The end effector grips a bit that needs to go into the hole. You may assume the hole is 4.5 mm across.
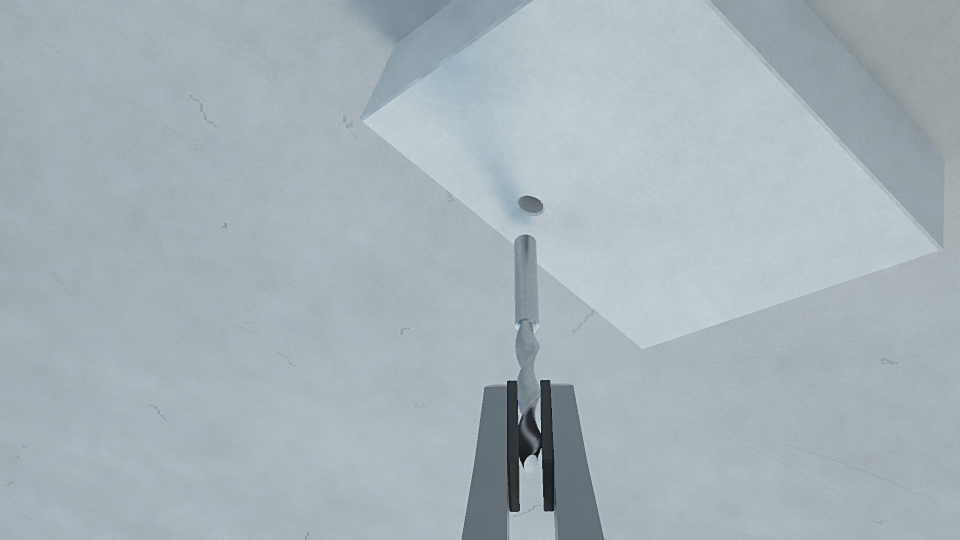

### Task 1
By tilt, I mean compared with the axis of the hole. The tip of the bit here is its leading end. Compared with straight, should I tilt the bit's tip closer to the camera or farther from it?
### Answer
Closer to the camera.
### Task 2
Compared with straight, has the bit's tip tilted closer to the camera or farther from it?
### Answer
Farther from the camera.
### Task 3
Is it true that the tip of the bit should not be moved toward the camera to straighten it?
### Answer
No
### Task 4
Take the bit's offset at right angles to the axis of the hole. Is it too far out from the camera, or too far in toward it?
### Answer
Too far out from the camera, 6 mm.
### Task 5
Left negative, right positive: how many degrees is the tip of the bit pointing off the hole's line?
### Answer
-11°
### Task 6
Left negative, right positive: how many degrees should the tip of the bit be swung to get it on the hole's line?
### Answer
11°
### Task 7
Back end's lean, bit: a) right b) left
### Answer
a
